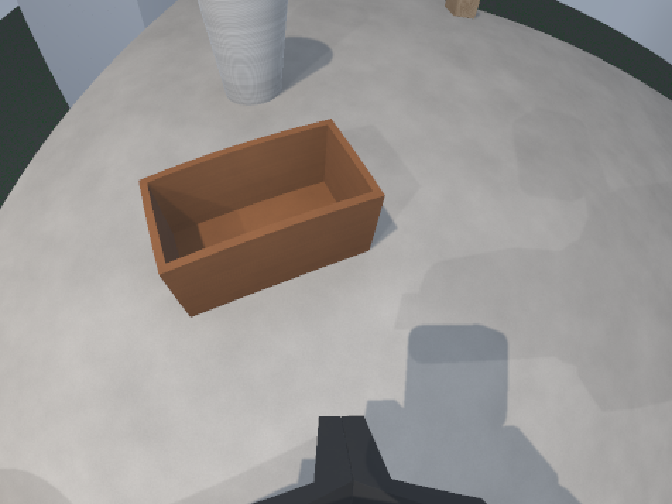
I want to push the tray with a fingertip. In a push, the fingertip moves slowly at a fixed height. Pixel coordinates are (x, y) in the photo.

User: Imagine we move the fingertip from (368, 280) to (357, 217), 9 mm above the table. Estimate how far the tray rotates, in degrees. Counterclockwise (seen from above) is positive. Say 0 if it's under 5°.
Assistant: 18

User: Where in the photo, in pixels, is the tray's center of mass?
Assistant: (260, 219)

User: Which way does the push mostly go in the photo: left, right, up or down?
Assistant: up
